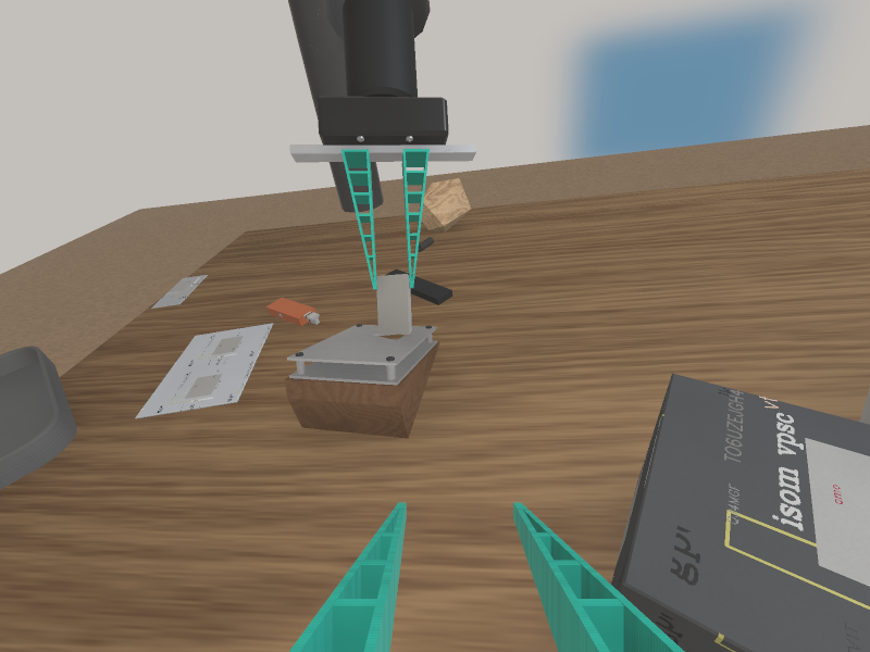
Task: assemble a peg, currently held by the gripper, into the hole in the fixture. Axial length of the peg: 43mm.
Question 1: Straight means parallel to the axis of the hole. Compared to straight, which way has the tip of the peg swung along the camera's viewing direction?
Toward the camera
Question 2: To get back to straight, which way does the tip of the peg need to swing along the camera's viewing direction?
Away from the camera
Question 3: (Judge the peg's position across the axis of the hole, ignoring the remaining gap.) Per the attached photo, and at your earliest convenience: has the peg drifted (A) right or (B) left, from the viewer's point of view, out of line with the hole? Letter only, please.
A
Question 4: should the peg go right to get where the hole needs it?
no
